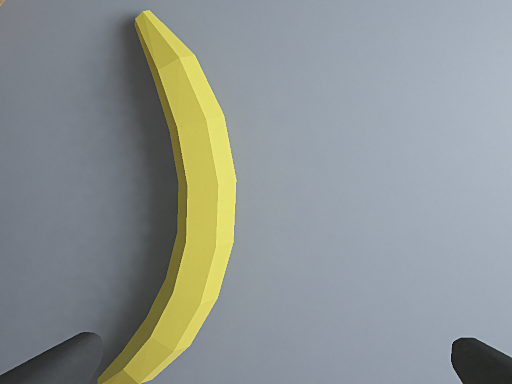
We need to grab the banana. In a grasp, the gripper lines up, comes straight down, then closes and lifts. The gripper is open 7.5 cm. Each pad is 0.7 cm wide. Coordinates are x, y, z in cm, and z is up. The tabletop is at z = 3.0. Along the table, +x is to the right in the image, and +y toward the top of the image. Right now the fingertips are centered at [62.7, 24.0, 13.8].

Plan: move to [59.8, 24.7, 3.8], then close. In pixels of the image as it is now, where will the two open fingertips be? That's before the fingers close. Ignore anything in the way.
[129, 211] and [292, 211]

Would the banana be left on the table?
No.
